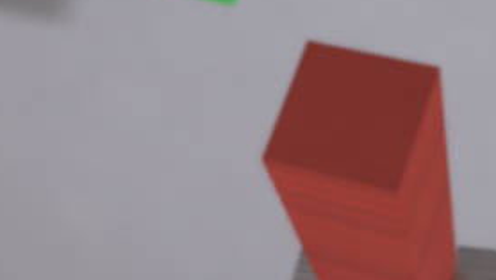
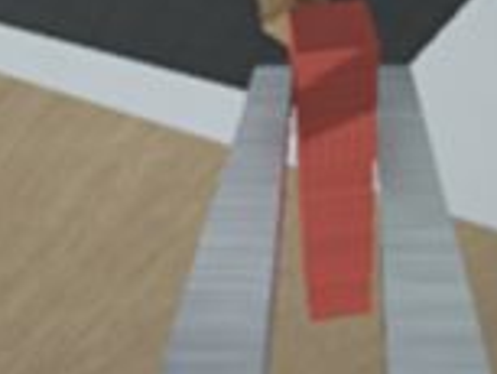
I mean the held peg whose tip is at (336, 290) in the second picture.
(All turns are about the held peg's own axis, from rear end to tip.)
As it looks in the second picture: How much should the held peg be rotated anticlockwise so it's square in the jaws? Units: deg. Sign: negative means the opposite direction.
-10
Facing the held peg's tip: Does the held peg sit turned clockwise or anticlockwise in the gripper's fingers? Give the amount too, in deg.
clockwise, 10°
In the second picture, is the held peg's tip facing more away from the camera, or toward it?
away
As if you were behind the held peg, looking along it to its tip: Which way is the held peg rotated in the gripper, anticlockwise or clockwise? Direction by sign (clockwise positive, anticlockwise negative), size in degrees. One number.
-10
